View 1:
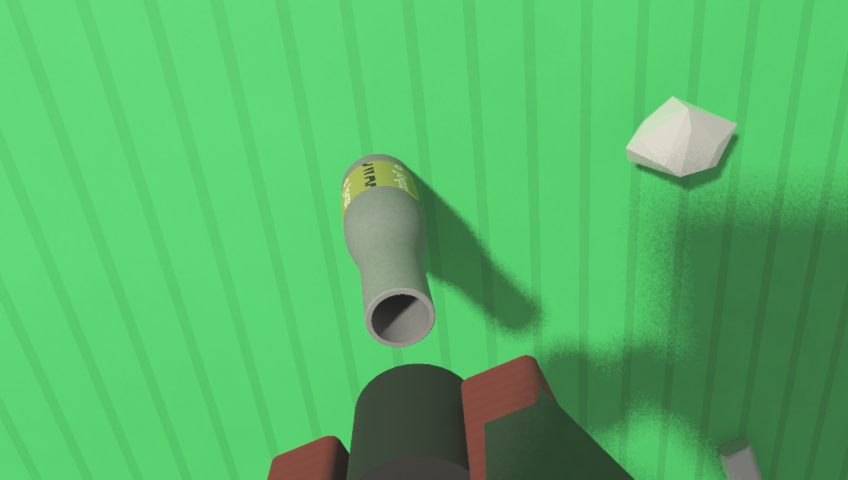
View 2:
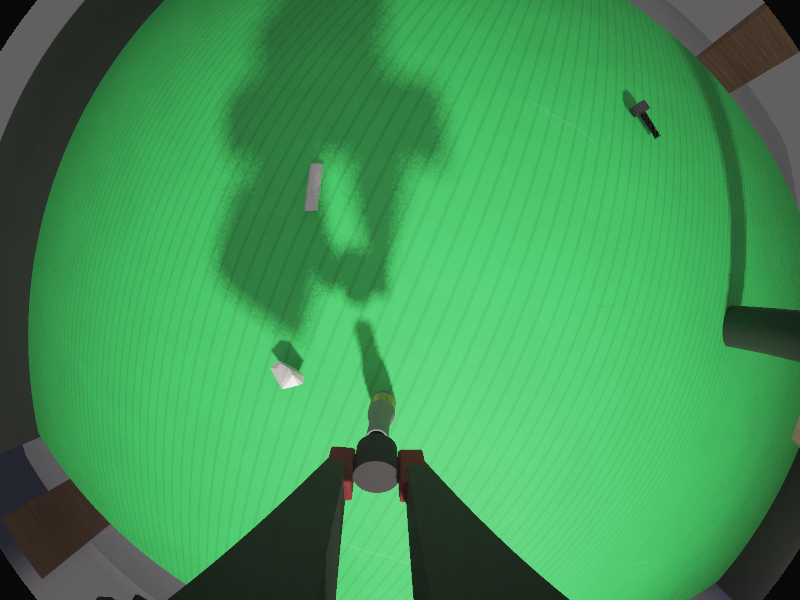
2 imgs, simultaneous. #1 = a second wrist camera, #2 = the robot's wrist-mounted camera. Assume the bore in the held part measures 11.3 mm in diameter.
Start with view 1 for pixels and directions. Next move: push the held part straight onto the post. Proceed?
Not yet. Swing the held part's back end 6 deg right and 5 deg to the far side, pivoting on its leading end. Move the held part 4.0 mm to the near side. Then push it straight on.
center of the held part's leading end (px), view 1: [417, 415]
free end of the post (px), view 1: [400, 319]
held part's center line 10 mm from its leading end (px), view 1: [418, 470]
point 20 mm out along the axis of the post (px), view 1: [416, 413]
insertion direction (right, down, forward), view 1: [-0.13, -0.47, 0.87]
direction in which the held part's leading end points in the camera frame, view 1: [-0.01, -0.41, 0.91]
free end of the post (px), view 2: [376, 438]
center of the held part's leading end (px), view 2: [376, 449]
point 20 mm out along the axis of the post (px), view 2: [372, 462]
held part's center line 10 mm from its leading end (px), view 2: [376, 465]
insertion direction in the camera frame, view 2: [0.01, -0.03, 1.00]
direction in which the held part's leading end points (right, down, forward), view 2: [-0.05, -0.14, 0.99]
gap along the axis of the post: 15.9 mm
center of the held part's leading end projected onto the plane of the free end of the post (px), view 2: [379, 431]
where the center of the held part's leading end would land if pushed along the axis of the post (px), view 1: [404, 341]
